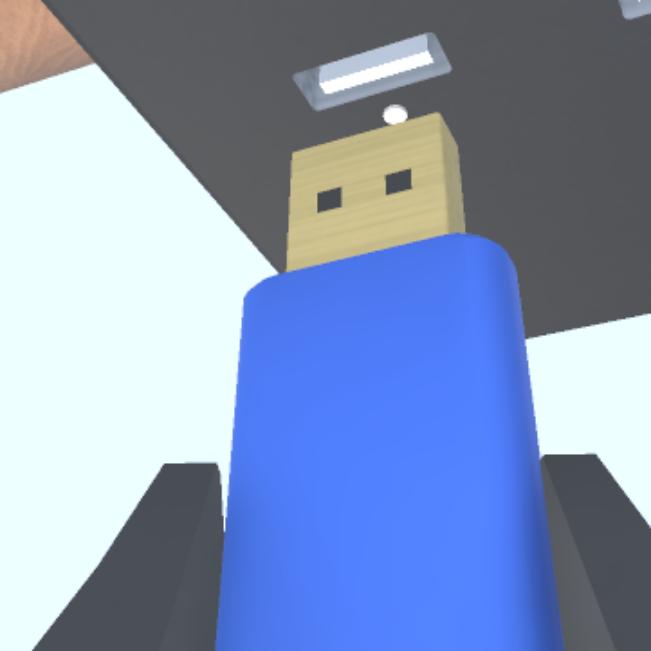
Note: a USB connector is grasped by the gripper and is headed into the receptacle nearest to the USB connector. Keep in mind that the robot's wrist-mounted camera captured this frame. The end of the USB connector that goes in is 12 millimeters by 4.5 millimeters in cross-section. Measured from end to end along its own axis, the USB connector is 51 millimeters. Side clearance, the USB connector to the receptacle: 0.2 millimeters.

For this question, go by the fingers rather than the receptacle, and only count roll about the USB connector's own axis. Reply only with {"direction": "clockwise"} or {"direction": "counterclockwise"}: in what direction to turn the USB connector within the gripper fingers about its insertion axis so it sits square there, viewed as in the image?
{"direction": "clockwise"}

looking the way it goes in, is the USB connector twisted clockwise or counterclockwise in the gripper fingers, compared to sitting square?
counterclockwise
